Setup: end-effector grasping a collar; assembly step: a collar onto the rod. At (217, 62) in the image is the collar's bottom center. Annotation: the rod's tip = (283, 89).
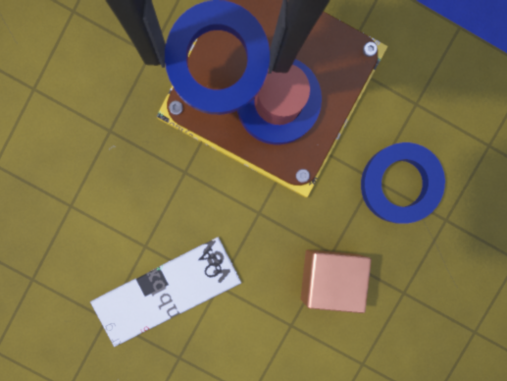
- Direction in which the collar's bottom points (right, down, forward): [0.01, -0.15, 0.99]
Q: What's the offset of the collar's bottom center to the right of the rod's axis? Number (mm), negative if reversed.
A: -25.9
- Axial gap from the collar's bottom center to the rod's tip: 12.0 mm
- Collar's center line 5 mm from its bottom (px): (217, 57)
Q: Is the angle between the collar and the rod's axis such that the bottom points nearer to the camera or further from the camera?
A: Further
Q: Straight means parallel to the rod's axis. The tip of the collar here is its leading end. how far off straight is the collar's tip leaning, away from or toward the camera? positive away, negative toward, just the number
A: +5°
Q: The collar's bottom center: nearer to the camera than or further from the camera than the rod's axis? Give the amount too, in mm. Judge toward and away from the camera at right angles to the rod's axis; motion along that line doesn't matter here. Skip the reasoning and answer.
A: 0.3 mm further
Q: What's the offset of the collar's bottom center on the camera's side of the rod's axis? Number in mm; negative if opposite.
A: -0.3
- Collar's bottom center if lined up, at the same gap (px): (289, 77)
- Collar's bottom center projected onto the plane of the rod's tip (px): (218, 75)
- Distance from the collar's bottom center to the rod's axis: 25.9 mm
